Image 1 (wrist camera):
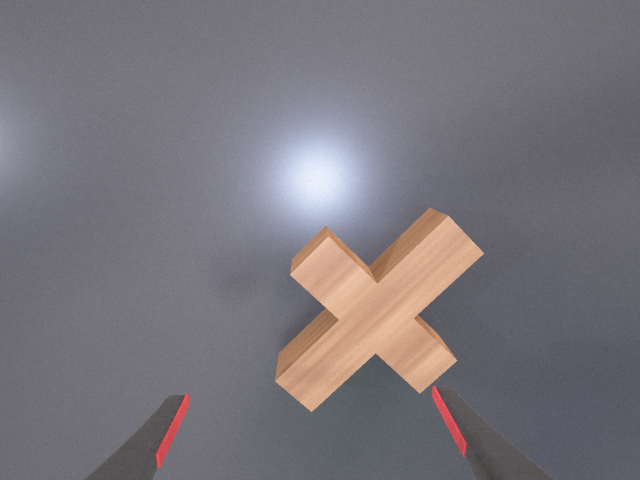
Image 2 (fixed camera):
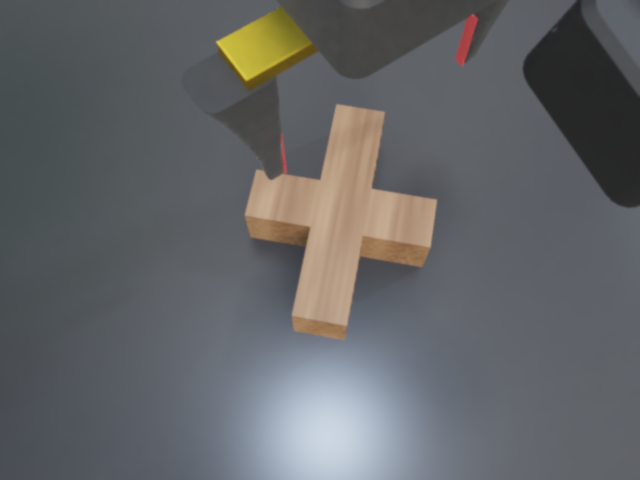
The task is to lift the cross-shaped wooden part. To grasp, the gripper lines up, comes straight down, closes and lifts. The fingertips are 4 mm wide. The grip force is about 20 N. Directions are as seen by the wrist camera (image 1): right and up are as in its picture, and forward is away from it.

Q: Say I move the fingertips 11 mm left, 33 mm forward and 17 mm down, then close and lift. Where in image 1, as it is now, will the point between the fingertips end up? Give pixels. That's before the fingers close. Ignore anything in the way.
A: [288, 404]

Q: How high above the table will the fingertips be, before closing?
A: 20 mm

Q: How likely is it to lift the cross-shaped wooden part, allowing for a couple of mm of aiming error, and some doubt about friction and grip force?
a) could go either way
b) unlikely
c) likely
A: b
